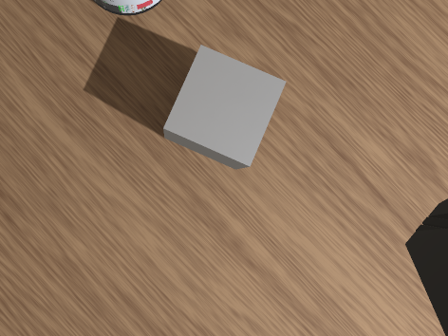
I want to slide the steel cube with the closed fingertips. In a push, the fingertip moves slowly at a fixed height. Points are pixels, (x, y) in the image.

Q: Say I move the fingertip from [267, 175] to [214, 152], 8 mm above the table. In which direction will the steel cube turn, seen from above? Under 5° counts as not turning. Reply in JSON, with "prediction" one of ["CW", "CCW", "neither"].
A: {"prediction": "CW"}

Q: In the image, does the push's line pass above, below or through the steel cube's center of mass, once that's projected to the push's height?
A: Below it

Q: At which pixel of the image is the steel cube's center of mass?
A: [219, 112]

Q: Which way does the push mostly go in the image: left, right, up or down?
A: left
